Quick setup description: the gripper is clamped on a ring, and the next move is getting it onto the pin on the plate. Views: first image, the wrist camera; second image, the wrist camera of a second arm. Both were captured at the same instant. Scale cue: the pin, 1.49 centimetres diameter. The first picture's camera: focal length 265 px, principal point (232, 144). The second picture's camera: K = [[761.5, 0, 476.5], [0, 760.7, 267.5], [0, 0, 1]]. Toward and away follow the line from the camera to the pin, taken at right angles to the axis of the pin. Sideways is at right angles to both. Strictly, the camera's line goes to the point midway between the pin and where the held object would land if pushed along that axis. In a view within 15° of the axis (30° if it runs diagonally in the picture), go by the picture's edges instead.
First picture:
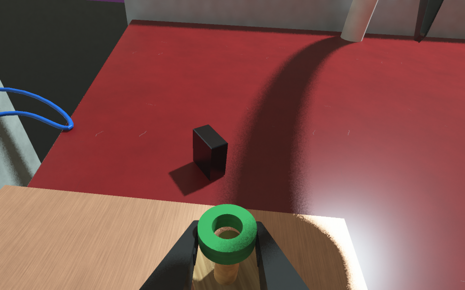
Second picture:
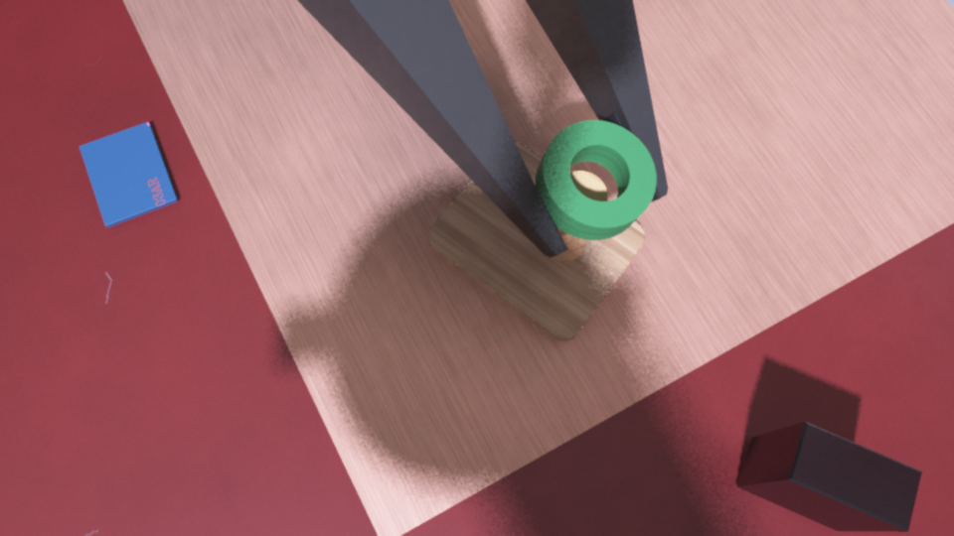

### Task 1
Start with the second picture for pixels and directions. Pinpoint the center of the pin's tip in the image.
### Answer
(581, 194)
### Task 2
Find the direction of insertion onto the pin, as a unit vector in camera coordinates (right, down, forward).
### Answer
[-0.04, 0.32, 0.95]
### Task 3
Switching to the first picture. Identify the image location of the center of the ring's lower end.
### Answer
(227, 238)
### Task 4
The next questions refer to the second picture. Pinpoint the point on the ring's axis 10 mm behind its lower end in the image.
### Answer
(599, 173)
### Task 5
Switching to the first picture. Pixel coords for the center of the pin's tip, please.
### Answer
(230, 241)
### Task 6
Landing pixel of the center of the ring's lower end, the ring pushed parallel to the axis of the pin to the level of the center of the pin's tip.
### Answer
(226, 241)
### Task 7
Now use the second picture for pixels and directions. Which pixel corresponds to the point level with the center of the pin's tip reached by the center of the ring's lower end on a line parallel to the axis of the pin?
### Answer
(587, 191)
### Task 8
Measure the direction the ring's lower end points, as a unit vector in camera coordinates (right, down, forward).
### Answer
[-0.13, 0.28, 0.95]
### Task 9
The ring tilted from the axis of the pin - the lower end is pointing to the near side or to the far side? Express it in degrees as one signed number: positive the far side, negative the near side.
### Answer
0
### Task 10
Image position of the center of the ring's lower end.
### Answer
(589, 188)
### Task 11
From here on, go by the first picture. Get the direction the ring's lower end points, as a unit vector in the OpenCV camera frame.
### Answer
[-0.03, 0.83, 0.55]
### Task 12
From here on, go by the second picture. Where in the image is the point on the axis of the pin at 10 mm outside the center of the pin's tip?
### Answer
(587, 179)
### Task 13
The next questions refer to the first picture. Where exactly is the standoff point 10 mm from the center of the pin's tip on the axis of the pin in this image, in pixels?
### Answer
(231, 231)
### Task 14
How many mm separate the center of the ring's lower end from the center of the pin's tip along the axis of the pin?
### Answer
2.4 mm
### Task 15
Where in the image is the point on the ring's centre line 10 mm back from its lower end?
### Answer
(227, 226)
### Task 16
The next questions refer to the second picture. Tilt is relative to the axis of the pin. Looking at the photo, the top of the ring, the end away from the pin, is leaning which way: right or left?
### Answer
right
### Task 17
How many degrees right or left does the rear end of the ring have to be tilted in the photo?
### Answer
6° left.
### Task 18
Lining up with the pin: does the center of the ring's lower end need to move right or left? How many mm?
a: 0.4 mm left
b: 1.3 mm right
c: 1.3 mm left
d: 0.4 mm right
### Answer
c
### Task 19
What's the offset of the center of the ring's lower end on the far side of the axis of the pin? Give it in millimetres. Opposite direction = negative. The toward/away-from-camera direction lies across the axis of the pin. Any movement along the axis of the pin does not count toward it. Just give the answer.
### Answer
1.5
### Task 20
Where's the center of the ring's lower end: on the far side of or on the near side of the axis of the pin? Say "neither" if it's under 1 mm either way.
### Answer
far side
